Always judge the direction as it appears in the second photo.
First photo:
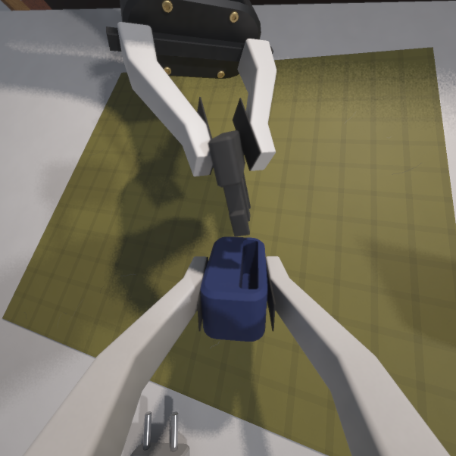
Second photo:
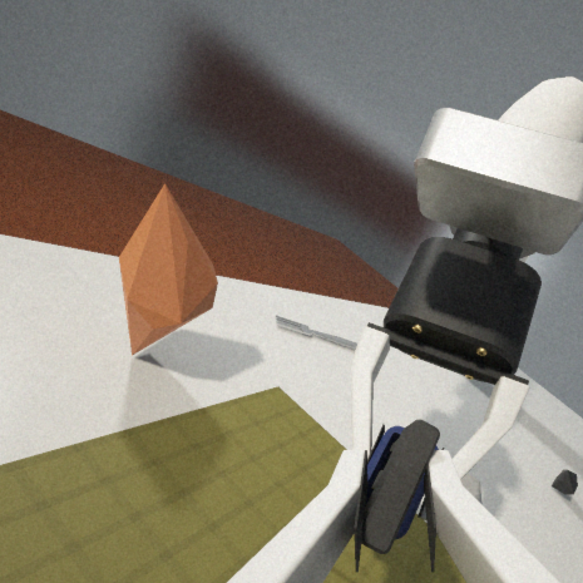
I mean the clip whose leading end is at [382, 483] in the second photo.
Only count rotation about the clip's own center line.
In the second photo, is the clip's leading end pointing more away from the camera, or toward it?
Away
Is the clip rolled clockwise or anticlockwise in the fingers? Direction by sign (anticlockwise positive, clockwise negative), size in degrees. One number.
-26
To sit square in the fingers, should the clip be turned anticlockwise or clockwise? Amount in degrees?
Anticlockwise, 26°
